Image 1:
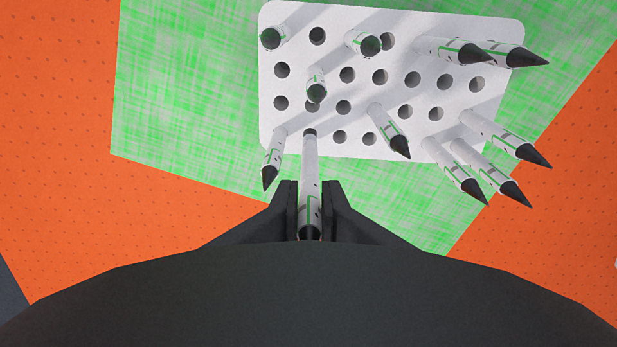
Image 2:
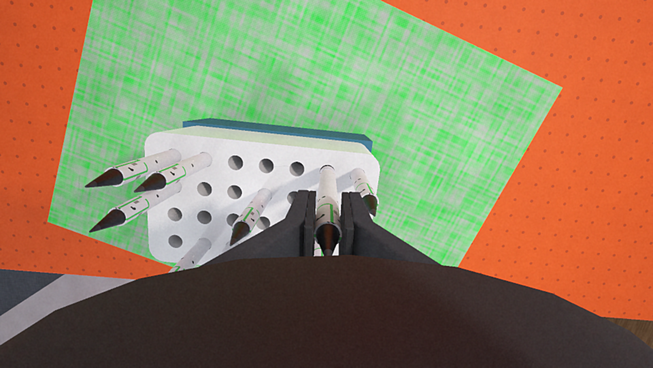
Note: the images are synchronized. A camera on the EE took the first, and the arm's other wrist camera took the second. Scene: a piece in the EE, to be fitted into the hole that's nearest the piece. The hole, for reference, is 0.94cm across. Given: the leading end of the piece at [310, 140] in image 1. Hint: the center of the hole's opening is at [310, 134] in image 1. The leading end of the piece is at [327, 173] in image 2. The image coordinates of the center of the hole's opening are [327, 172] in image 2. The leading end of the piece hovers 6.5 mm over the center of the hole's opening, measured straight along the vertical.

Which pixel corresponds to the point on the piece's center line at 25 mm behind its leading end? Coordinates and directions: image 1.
[309, 156]
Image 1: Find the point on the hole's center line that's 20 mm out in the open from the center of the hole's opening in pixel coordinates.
[310, 147]
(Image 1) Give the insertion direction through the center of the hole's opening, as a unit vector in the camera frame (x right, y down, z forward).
[0.01, -0.46, 0.89]
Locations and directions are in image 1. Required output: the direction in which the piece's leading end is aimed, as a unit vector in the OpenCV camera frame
[0.01, -0.46, 0.89]
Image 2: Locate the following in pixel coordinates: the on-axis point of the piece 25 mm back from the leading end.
[327, 183]
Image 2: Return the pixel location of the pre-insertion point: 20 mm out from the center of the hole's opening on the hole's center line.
[327, 180]
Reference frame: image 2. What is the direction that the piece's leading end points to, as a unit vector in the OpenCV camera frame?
[0.00, -0.25, 0.97]
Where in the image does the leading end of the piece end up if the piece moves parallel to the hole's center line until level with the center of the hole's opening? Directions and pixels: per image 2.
[327, 170]
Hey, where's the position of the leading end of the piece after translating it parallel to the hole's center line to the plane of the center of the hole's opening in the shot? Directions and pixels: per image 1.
[310, 136]
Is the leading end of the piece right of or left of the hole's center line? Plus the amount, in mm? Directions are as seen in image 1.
0.1 mm left
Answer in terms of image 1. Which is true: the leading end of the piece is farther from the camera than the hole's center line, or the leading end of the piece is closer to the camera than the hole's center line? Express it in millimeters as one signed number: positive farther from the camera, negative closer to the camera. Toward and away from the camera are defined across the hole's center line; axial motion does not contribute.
0.9
